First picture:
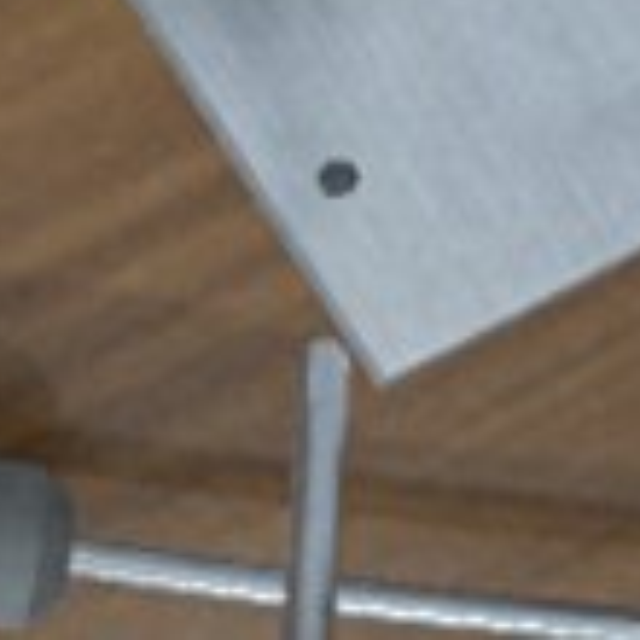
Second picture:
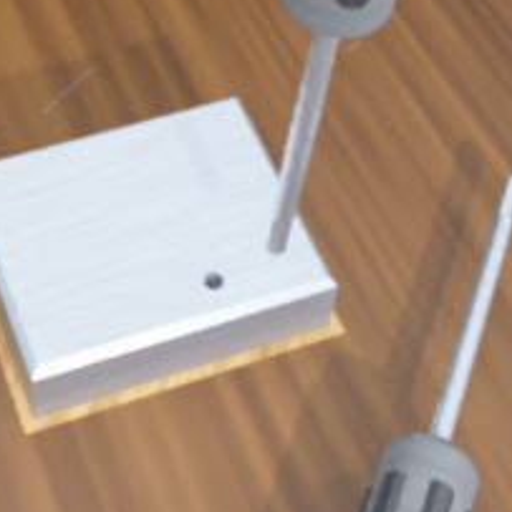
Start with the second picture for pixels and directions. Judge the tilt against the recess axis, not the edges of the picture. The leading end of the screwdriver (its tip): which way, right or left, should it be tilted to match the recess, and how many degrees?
Right, 2°
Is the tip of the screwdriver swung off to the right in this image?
No.
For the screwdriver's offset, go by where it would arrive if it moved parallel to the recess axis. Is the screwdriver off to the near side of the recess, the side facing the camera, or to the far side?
near
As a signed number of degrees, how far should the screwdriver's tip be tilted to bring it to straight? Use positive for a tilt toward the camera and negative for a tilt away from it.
+4°
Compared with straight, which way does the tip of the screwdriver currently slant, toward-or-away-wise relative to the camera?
Away from the camera
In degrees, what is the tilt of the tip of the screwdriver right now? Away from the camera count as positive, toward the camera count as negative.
+4°
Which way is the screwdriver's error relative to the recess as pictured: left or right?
Right
